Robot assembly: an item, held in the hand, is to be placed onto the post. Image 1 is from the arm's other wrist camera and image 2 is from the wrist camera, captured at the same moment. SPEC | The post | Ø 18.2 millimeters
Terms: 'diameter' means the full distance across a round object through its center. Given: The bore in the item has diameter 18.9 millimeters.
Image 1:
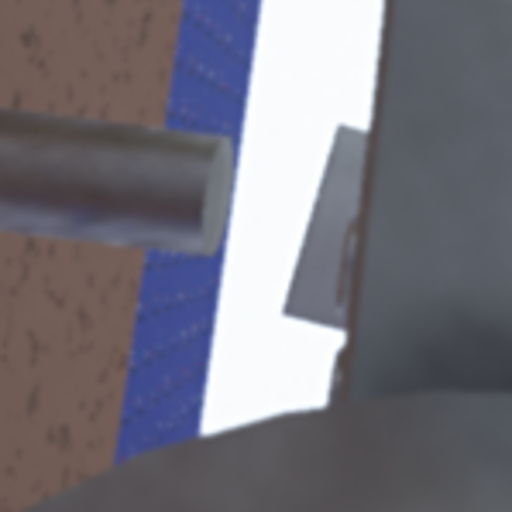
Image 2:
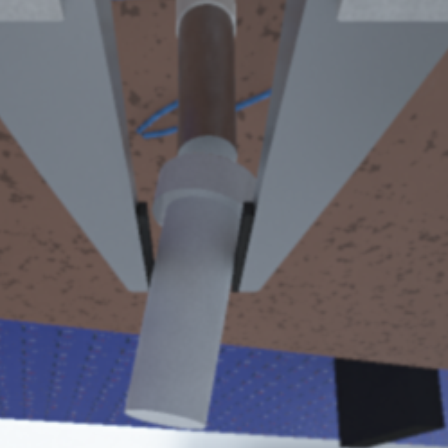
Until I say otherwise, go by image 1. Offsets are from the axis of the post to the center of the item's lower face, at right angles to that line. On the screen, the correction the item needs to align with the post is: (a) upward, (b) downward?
(a) upward

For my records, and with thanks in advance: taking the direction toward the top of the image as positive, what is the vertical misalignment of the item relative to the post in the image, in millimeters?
-1.5 mm

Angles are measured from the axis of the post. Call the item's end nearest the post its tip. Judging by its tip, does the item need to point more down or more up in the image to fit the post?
down

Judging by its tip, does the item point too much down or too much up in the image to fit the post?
up

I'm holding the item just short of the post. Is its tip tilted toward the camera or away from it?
Toward the camera.

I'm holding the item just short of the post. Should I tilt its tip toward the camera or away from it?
Away from the camera.

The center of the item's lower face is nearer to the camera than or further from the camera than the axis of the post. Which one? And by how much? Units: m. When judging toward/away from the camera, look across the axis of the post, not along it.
nearer, 0.0056 m
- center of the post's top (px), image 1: (219, 196)
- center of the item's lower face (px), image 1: (308, 217)
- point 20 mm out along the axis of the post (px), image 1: (352, 212)
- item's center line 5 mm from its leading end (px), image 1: (342, 226)
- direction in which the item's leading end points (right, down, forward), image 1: [-0.94, -0.28, -0.17]
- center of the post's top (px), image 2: (207, 158)
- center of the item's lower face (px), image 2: (209, 186)
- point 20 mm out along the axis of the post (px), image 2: (207, 216)
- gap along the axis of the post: 0.0143 m
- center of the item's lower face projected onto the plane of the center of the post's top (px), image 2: (208, 144)
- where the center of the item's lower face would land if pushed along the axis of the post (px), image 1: (209, 205)
